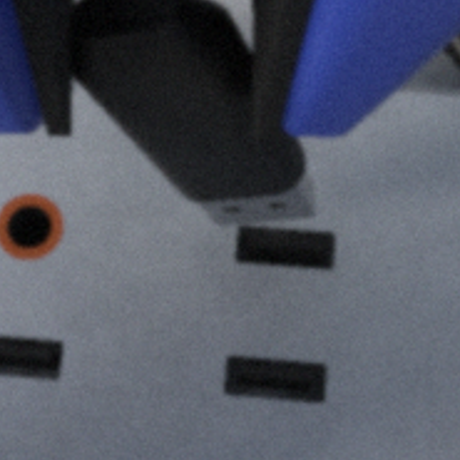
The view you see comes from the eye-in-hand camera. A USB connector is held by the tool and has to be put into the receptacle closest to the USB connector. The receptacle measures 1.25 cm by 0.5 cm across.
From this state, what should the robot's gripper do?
Tilt the USB connector's tail end 15 degrees right, pivoting on its tip. Twist it 6 degrees clockwise, as seen from its tail end. Move the USB connector 3.1 mm right and 2.4 mm closer to the camera. Then slide it straight in.
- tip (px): [265, 204]
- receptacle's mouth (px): [285, 247]
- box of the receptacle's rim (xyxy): [234, 224, 336, 270]
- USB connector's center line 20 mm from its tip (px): [220, 142]

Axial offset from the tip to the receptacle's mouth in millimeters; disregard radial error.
Hard to tell when looking along the axis: roughly 5 to 19 mm. A look from the side would help.
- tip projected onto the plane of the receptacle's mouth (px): [263, 226]
